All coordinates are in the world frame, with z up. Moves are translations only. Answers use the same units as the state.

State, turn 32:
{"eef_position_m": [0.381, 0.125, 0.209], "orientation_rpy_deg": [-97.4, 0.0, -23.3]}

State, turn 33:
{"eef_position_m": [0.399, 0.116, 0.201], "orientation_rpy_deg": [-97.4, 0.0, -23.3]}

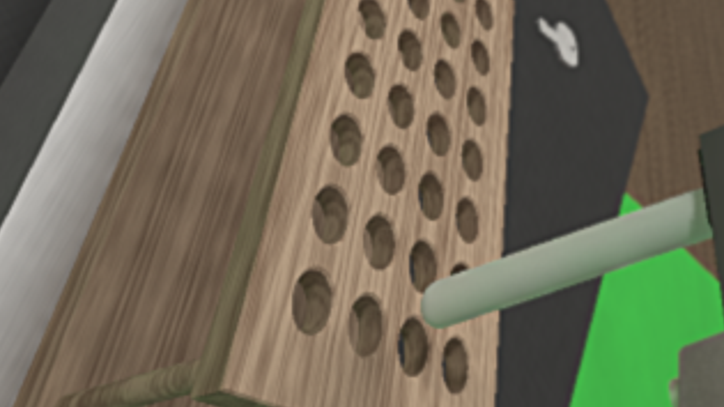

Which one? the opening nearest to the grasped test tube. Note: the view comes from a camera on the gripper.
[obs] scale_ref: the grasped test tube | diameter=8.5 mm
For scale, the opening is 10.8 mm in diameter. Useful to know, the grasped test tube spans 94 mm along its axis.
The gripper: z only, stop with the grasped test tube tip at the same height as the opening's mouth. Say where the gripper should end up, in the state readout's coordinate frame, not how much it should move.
[0.399, 0.116, 0.191]
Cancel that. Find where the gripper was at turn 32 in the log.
[0.381, 0.125, 0.209]
